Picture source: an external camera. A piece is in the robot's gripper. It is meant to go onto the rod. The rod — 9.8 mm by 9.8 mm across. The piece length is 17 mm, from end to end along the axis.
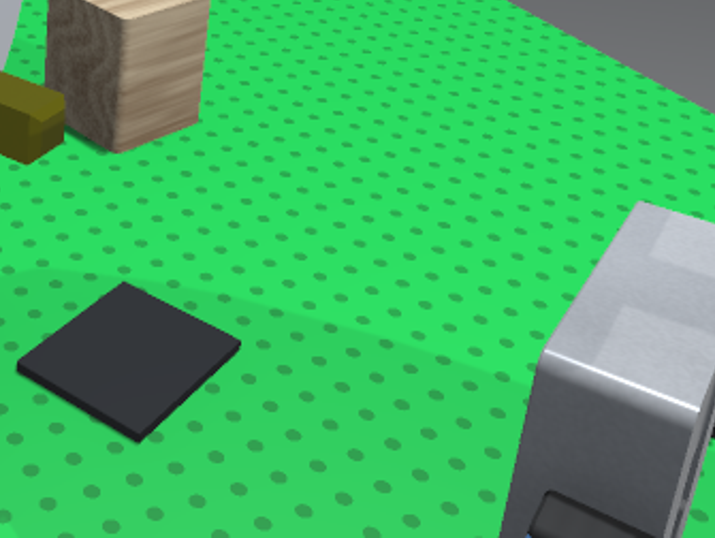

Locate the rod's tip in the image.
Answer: (53, 132)

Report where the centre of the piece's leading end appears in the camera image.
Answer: (558, 426)

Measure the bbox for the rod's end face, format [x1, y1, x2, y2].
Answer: [40, 107, 65, 157]

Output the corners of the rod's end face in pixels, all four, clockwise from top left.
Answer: (42, 122), (65, 107), (63, 142), (40, 157)

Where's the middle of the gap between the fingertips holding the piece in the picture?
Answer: (583, 435)

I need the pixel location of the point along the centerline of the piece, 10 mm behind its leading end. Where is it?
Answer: (635, 458)

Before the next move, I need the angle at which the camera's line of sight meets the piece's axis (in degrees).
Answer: 83

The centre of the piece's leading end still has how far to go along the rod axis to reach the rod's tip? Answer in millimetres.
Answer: 87.0 mm

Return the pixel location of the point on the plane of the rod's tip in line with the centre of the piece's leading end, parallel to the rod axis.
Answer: (47, 206)

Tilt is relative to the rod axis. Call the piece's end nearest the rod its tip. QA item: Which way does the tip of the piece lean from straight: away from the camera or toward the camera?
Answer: The tip leans 2° away from the camera.

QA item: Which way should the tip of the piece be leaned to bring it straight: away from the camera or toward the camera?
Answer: The tip should be leaned 2° toward the camera.

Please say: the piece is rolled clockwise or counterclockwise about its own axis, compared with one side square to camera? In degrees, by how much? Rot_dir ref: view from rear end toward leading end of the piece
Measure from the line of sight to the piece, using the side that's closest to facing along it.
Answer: 34 degrees counterclockwise

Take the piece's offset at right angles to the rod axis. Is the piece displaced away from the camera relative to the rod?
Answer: Yes

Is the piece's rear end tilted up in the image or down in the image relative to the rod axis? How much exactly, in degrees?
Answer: 1 degree up

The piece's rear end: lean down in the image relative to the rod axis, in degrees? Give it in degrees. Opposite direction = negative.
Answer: -1

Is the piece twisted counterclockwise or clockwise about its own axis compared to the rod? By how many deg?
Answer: 3 degrees clockwise

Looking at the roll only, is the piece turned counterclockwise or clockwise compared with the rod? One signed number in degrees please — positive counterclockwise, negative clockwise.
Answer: -3
